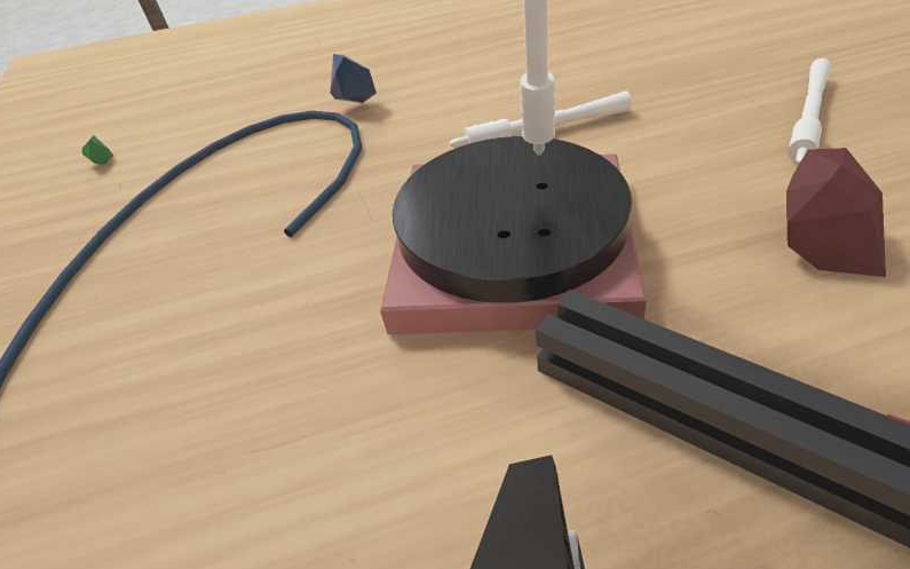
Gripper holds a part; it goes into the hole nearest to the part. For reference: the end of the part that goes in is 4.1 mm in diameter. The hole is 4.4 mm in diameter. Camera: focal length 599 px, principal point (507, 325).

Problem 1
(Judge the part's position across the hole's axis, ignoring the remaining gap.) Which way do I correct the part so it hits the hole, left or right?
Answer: right

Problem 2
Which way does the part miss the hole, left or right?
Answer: left

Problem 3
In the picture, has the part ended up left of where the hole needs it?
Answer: Yes

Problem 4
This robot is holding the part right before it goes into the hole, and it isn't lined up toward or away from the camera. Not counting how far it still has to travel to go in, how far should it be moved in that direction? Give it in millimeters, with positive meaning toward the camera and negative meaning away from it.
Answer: +2.3 mm

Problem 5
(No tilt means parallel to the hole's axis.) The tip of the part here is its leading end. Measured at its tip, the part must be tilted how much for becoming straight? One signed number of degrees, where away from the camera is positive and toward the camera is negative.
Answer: -9°

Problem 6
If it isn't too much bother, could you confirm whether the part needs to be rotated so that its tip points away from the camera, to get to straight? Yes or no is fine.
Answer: No

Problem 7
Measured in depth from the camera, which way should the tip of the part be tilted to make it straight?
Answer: Toward the camera
